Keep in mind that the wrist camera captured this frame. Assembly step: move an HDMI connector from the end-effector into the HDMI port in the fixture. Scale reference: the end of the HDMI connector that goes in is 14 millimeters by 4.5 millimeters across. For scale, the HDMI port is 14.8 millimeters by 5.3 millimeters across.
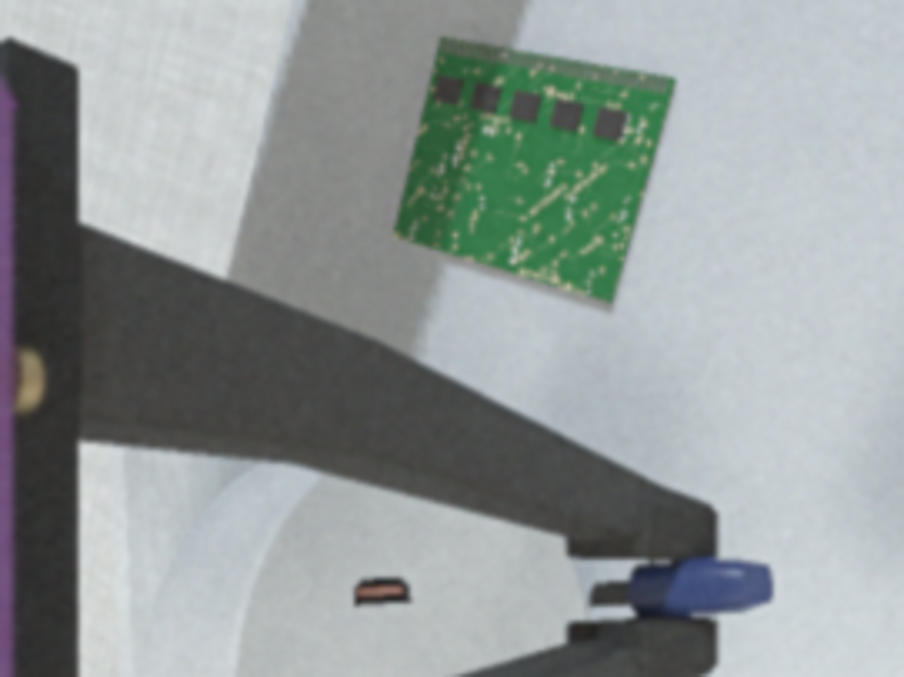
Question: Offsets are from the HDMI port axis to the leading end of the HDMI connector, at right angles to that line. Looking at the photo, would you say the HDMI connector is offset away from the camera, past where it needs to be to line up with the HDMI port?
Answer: Yes
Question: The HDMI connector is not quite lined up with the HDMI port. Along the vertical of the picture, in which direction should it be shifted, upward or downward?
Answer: Upward
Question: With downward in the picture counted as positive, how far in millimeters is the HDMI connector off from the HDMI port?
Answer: +1.9 mm
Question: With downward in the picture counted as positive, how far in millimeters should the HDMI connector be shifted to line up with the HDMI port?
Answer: -1.9 mm
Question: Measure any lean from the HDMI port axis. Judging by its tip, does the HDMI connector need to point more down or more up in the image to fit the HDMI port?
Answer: up
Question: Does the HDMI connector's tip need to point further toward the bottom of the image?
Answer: No
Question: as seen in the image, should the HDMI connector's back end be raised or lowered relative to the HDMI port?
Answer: it should be lowered.
